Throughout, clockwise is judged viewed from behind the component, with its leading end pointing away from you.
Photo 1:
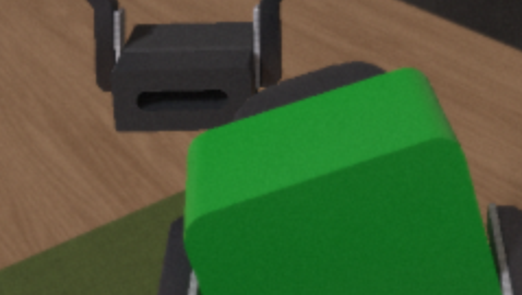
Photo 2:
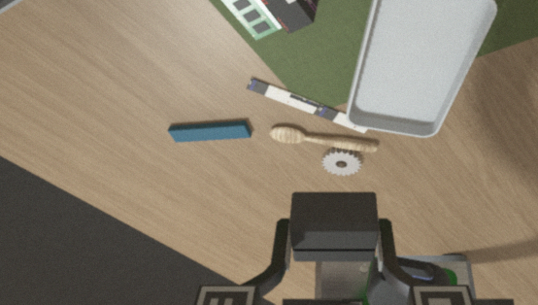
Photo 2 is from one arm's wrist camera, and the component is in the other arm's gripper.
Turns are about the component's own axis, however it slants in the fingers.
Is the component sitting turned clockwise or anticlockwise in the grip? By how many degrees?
anticlockwise, 14 degrees
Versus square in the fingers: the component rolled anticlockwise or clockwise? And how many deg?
anticlockwise, 14 degrees
